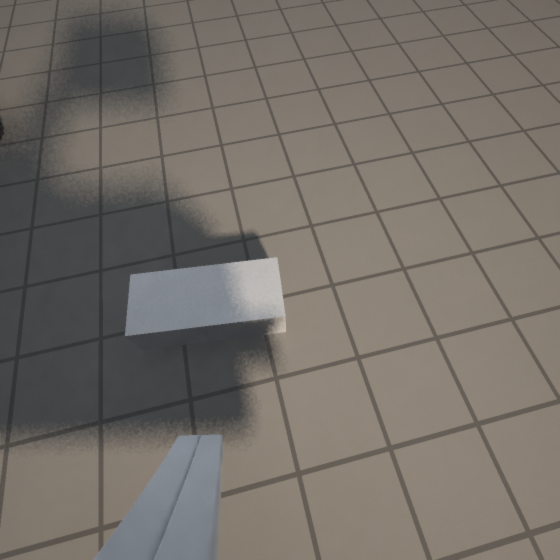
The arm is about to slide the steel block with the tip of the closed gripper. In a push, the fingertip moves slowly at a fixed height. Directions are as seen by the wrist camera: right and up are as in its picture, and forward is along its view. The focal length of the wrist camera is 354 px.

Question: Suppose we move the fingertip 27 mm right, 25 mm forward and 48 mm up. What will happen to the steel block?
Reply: It slides, and turns counterclockwise by about 25° (seen from above).
